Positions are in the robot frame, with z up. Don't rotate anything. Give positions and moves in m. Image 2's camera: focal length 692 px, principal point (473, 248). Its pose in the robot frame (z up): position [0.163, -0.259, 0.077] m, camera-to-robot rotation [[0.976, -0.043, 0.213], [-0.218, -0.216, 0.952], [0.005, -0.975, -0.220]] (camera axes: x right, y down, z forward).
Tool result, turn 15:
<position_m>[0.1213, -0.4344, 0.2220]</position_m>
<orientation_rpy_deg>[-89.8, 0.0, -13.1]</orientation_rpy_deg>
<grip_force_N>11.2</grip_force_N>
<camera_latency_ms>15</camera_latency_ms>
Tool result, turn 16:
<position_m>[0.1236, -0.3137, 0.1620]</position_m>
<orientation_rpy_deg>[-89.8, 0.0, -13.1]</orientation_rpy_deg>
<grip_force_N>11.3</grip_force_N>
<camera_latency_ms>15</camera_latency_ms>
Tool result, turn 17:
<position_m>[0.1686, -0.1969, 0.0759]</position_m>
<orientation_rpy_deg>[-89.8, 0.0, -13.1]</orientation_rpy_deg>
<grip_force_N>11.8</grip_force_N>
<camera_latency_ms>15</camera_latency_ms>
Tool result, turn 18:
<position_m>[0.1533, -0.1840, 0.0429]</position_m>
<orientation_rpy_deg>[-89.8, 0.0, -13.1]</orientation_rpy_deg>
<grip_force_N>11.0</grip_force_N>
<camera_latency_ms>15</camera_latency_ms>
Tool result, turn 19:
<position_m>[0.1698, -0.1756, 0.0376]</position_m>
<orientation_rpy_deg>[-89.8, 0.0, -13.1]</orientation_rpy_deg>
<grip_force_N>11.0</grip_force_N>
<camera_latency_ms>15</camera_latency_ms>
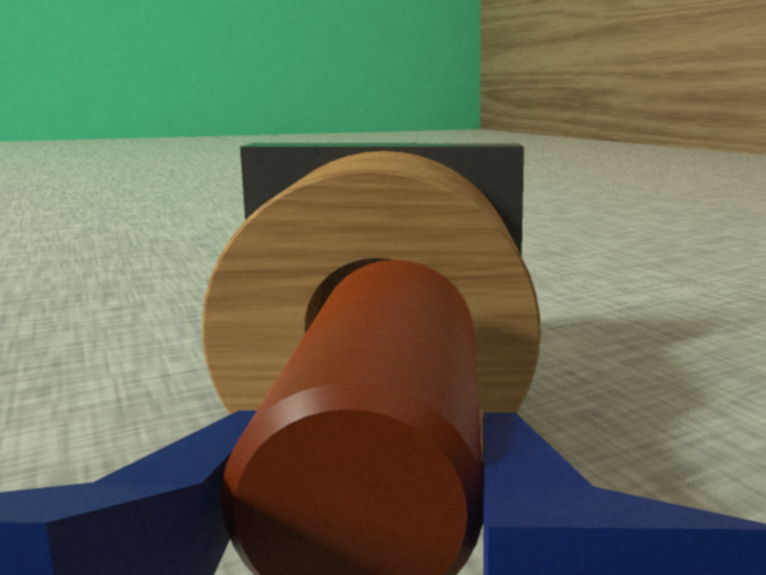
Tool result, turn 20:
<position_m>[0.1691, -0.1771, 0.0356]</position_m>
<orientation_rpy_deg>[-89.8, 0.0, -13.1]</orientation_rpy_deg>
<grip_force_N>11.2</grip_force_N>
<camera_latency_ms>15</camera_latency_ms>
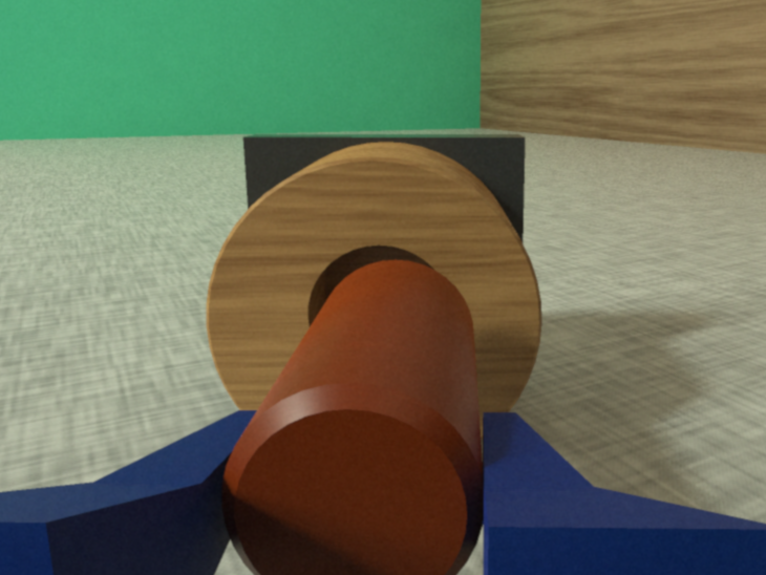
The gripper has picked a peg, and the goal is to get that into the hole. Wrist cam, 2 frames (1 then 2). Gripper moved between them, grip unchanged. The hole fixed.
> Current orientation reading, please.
[-89.8, 0.0, -13.1]
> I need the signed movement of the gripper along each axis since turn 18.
[0.0158, 0.0069, -0.0073]
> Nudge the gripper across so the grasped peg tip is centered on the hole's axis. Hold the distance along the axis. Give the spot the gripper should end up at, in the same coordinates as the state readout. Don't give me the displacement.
[0.1652, -0.1765, 0.0345]
